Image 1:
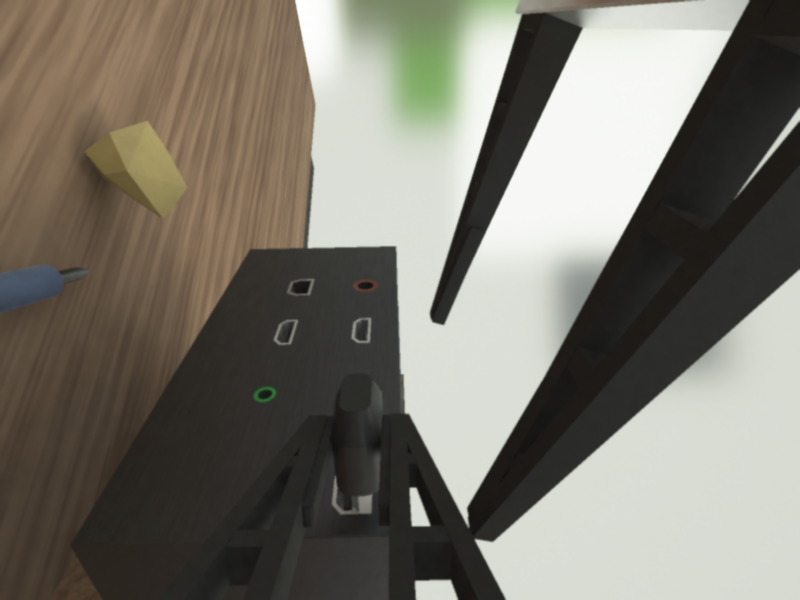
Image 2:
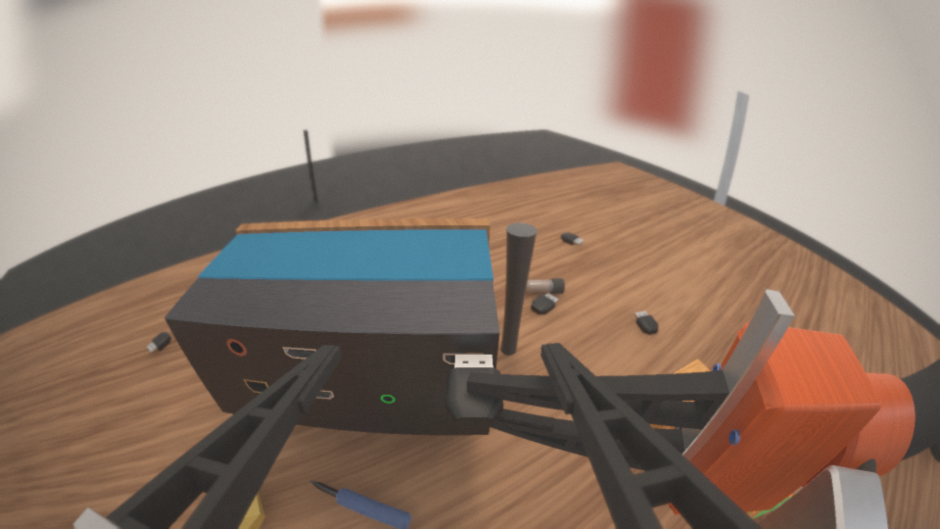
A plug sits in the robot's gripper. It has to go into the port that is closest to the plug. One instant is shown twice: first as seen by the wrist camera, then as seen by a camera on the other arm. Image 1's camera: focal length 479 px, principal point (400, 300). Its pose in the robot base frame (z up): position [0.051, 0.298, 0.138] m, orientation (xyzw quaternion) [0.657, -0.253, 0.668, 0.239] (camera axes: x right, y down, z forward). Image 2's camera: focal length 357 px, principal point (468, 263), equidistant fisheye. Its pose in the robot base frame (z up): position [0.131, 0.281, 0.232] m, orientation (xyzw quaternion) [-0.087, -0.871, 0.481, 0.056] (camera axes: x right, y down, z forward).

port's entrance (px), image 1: (347, 485)
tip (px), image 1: (363, 488)
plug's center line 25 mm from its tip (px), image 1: (357, 408)
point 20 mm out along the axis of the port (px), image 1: (341, 427)
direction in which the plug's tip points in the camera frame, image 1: [0.01, 0.87, 0.49]
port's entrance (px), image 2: (463, 358)
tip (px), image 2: (473, 358)
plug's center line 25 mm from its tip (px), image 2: (474, 411)
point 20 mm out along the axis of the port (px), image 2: (464, 398)
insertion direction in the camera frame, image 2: [-0.03, -0.53, 0.85]
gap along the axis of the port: 3.6 mm
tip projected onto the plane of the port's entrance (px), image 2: (473, 351)
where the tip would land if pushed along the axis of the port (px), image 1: (363, 498)
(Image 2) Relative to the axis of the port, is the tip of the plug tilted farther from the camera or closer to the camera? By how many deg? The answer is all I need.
0 degrees
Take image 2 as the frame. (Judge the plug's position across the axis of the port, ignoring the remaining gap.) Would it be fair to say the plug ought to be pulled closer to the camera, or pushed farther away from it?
pushed
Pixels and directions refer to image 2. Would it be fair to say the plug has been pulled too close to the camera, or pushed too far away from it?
pulled
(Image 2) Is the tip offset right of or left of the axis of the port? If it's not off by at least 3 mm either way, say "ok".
right
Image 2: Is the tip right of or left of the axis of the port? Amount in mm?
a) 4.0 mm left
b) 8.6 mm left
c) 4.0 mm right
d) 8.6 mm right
c
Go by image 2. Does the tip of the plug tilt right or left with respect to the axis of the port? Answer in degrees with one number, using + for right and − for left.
+1
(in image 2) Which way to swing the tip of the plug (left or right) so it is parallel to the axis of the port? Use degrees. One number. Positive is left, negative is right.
+1
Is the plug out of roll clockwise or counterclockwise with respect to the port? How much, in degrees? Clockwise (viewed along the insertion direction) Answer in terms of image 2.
0 degrees
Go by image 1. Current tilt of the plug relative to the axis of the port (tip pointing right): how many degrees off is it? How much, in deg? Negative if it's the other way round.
0
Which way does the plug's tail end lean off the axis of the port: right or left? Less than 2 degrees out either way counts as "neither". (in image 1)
neither
